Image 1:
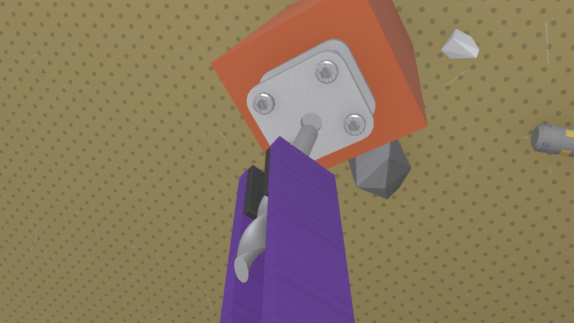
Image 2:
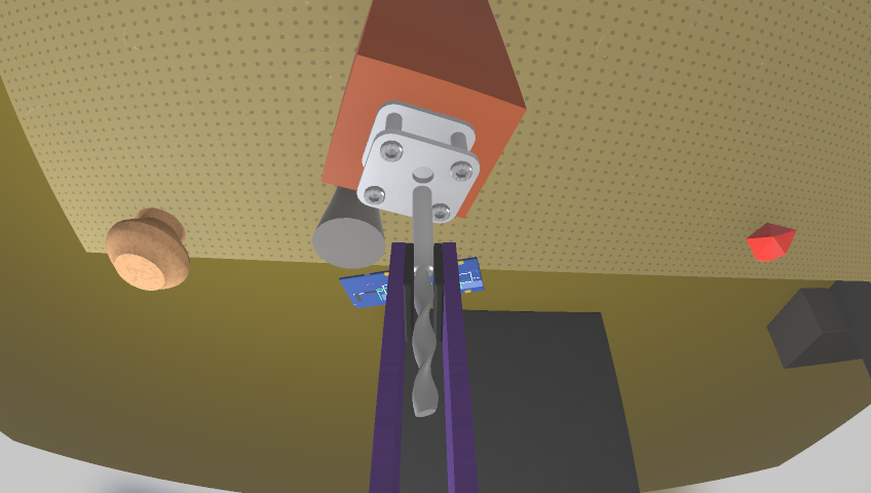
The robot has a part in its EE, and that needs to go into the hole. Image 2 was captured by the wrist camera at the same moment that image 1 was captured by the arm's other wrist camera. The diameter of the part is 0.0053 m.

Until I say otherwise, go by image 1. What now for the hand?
It's lined up and straight, so guide it straight in.
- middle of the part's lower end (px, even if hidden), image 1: (309, 132)
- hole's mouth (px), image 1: (311, 122)
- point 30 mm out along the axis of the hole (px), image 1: (293, 165)
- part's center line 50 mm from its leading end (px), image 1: (264, 223)
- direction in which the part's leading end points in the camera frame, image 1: [0.21, -0.41, 0.89]
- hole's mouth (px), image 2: (423, 175)
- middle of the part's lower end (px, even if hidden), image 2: (422, 191)
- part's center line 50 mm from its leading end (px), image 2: (424, 348)
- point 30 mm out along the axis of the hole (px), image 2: (423, 250)
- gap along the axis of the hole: 7.9 mm
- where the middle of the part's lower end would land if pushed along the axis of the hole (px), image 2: (422, 174)
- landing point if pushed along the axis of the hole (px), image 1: (312, 123)

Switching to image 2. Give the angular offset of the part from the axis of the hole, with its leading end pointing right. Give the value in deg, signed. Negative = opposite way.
-1
